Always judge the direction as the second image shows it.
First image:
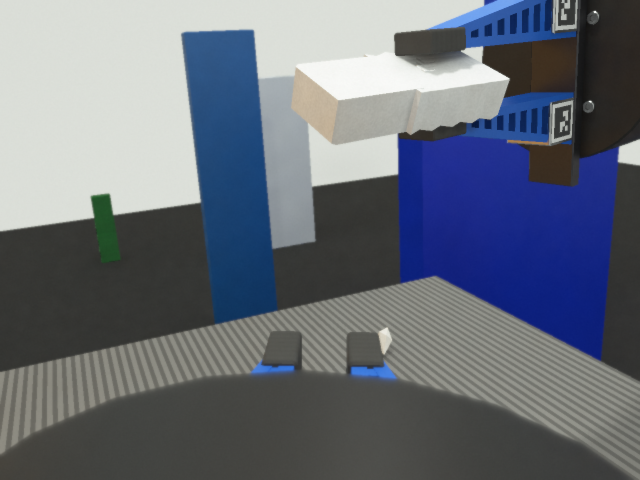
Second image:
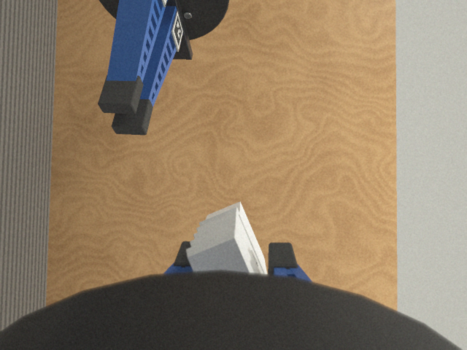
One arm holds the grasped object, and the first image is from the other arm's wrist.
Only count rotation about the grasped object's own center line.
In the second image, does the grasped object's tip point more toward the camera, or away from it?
away
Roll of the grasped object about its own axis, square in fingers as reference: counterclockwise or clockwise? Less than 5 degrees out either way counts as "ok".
counterclockwise
